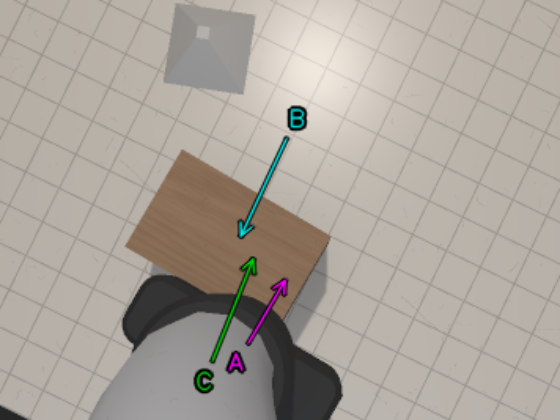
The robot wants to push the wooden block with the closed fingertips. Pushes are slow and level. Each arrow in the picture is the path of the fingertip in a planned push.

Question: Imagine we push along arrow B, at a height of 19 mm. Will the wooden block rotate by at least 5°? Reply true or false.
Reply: false
